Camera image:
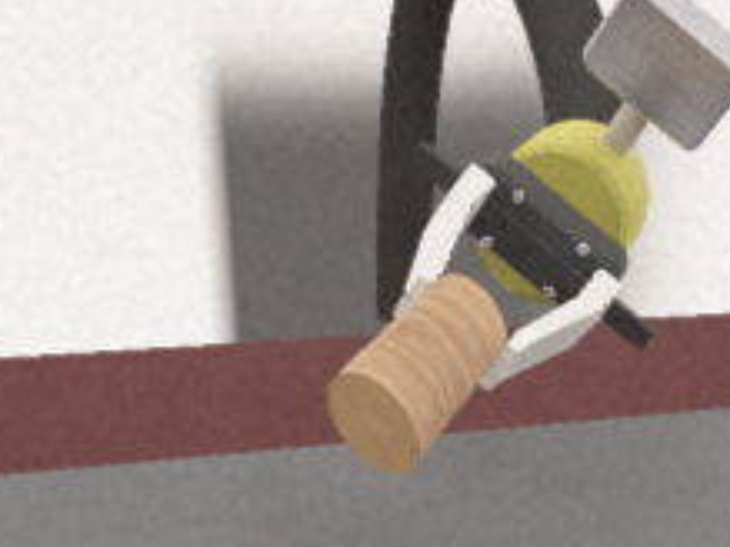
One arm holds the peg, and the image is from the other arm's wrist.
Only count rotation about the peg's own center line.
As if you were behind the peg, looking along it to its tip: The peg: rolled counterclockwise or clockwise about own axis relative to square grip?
counterclockwise
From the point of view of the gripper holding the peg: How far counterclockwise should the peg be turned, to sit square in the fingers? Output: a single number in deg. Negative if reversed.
-16.3
